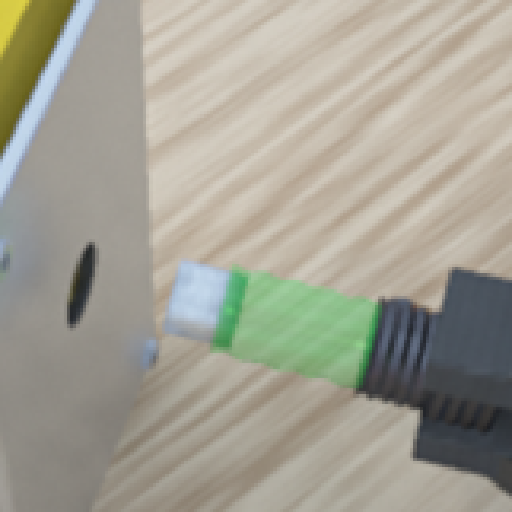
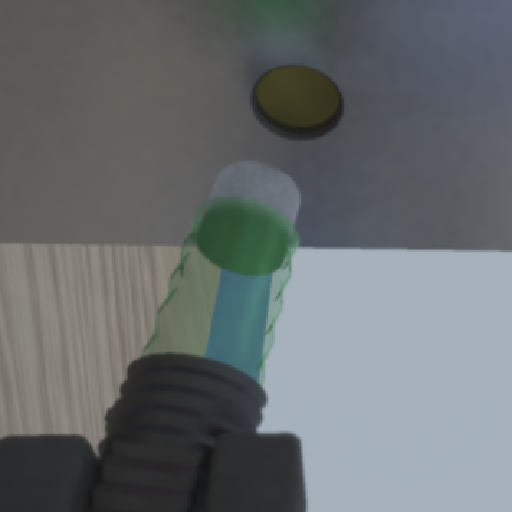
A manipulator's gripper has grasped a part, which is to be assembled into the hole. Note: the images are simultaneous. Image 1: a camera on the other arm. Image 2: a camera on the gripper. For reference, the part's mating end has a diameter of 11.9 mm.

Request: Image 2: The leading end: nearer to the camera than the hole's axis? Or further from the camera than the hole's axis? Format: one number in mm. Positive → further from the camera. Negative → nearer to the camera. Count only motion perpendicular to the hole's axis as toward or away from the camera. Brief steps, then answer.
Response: Image 2: leading end at (259, 189), hole at (297, 104)
Image 1: leading end at (172, 295), hole at (81, 285)
Let g be the gap along the axis, d the offset away from image 2's camera, and s the offset to the right in image 2
s ≈ -3.9 mm
In image 2 it looks 12.5 mm out along the axis: 0.6 g + 0.8 d + 0.02 s = 12.5
In image 1 it looks 13.9 mm out along the axis: 0.97 g + 0.16 d - 0.17 s = 13.9
Solving: g = 12.6 mm, d = 6.3 mm
Answer: 6.3
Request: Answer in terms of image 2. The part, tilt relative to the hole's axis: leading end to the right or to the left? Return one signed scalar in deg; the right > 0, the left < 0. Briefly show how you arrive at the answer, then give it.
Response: Leading end at (259, 189)
30 mm back along its center line: (201, 377)
If it were straight, that would be at (234, 368)
The difference has a component of 32.6 px to the left
At about 8.91 px/mm, that's 32.6 / 8.91 = 3.7 mm
Its back end leans asin(3.7 / 30) = 7° that way, so its leading end points to the right
Answer: 7
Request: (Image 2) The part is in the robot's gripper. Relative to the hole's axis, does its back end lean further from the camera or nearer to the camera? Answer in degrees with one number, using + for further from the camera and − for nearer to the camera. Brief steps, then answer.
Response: If it were straight, the part would be seen about 44° from end-on
It's seen about 50° from end-on
Its back end leans 50 - 44 = 6° further from the camera, so its leading end points nearer to the camera
Answer: 6
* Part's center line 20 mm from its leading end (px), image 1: (296, 327)
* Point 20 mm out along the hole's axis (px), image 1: (207, 316)
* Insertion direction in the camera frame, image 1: [-0.96, -0.24, 0.15]
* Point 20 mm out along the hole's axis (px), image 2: (287, 198)
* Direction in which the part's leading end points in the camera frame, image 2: [0.09, -0.79, 0.61]
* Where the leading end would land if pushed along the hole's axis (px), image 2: (267, 132)
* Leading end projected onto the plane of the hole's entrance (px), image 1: (95, 276)
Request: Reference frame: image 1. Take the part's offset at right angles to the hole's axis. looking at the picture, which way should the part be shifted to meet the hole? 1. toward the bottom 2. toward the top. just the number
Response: 1
